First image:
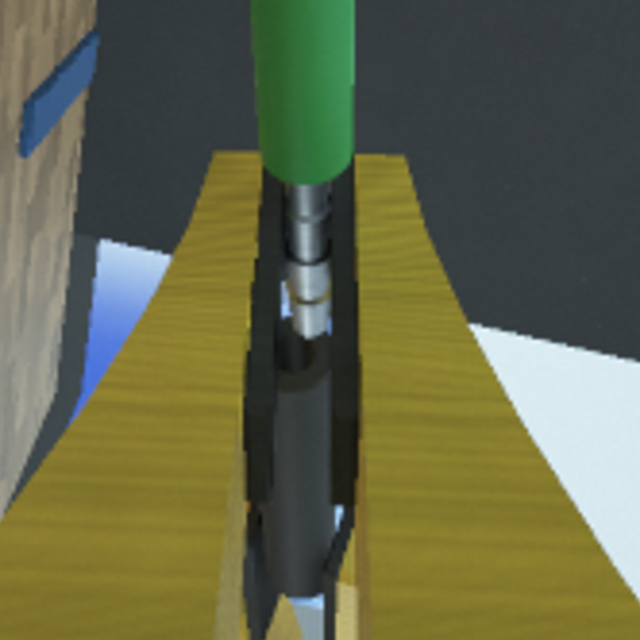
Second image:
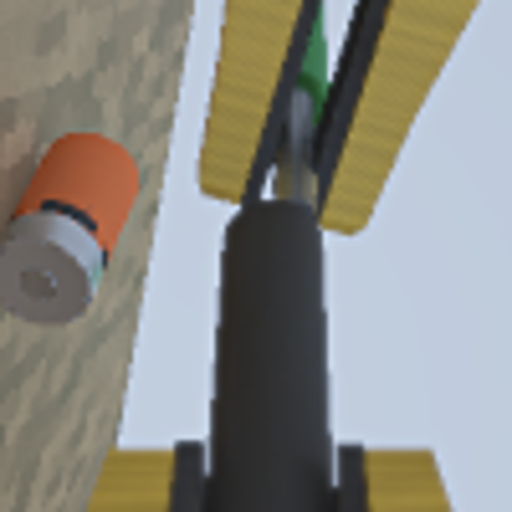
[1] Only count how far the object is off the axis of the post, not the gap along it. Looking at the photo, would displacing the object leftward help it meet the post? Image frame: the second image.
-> No
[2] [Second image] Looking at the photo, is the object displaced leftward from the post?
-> Yes
